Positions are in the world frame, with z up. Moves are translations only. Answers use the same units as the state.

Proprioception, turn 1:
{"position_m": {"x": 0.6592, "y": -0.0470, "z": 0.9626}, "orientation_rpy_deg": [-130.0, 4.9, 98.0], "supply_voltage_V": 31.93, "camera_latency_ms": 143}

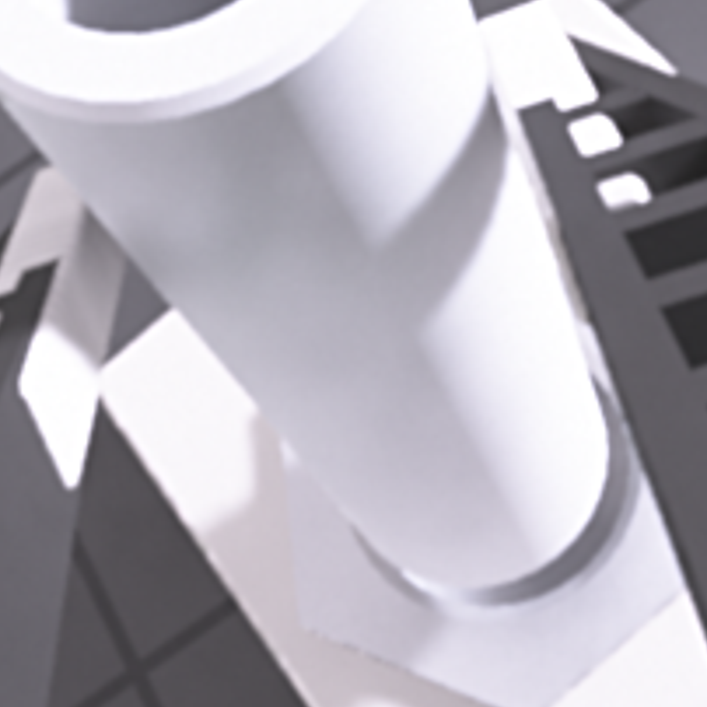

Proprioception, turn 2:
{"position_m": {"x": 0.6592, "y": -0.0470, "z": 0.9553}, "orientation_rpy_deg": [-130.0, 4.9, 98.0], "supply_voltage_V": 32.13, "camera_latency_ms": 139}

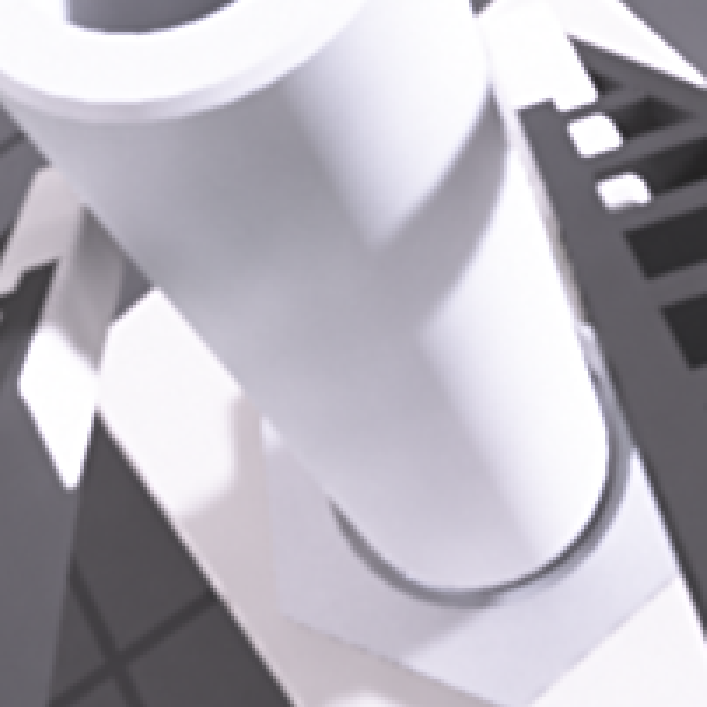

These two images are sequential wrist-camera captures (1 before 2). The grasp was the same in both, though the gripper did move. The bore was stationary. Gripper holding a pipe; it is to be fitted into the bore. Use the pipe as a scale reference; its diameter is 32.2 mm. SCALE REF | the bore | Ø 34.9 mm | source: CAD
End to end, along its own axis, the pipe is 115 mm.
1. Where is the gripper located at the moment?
{"x": 0.6592, "y": -0.0470, "z": 0.9553}

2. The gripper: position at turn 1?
{"x": 0.6592, "y": -0.0470, "z": 0.9626}
